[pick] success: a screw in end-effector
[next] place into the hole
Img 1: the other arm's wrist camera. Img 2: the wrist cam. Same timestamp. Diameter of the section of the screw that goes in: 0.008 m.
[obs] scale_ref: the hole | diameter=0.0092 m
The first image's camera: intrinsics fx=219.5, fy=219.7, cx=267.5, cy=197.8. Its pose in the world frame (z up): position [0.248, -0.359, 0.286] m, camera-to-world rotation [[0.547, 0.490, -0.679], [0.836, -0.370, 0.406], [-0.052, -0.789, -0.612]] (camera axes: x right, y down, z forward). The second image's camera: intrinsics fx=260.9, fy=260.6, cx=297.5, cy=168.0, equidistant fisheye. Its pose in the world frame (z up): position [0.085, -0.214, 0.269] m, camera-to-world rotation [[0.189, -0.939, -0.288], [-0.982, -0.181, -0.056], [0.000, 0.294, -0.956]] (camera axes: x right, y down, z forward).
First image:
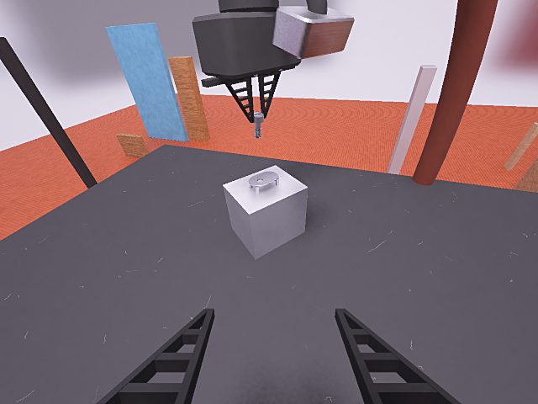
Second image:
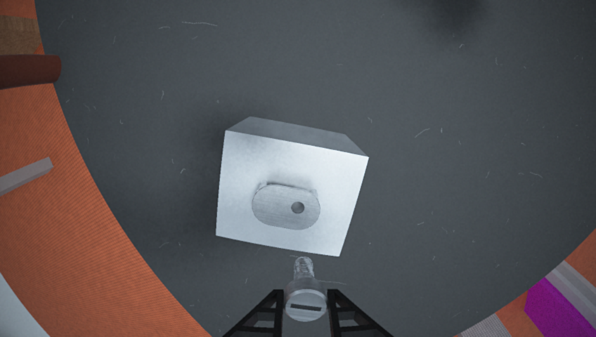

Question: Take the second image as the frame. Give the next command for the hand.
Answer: Swing the screw's tail end 6 degrees away from the camera, pivoting on its tip. Shift the screw 2.5 mm left and 6.1 mm away from the camera. Then slide it straight in.
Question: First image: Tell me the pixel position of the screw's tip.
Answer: [257, 137]
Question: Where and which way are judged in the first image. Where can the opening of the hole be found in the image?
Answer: [260, 180]
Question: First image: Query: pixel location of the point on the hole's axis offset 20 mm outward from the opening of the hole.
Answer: [259, 168]
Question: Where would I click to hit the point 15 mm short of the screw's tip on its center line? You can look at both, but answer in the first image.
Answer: [257, 125]
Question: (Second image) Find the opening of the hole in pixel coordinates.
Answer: [297, 207]
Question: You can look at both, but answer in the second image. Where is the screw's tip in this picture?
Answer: [303, 263]
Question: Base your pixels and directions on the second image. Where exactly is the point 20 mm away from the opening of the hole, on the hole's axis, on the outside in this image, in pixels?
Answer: [297, 222]
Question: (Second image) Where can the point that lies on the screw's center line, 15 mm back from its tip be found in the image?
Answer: [304, 284]
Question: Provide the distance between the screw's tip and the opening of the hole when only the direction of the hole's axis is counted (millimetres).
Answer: 68.8
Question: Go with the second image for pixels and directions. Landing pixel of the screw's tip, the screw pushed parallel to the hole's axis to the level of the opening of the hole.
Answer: [301, 199]
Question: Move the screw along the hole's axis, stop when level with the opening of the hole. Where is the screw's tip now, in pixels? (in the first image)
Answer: [261, 182]
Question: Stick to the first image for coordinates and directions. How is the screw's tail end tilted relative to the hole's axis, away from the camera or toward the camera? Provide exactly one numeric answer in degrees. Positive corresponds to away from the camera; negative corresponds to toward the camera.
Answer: -5
